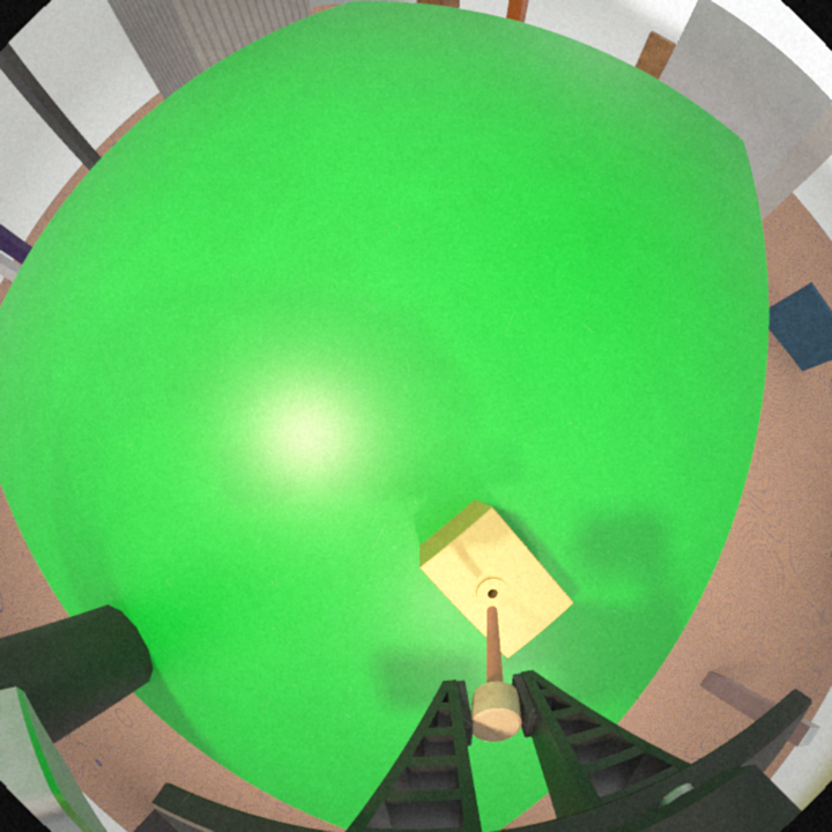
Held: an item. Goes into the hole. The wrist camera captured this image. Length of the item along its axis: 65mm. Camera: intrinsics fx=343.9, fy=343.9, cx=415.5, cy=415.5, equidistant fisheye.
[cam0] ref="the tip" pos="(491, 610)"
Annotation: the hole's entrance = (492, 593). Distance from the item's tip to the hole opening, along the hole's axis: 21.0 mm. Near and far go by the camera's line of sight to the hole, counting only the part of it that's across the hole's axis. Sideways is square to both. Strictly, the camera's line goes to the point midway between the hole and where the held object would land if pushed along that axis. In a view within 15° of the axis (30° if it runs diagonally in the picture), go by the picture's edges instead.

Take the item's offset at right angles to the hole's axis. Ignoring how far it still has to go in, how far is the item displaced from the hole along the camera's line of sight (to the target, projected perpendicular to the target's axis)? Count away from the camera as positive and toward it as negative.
-3 mm
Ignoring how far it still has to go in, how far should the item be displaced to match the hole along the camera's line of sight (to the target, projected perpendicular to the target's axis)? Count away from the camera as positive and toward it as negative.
+3 mm
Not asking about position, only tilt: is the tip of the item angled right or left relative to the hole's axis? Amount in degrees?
right, 9°
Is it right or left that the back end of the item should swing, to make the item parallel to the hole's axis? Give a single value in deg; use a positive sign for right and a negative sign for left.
+9
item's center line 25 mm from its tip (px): (493, 641)
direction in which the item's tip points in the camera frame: [0.19, 0.16, 0.97]
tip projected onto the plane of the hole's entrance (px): (482, 592)
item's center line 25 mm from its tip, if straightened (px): (507, 639)
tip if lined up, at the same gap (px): (503, 611)
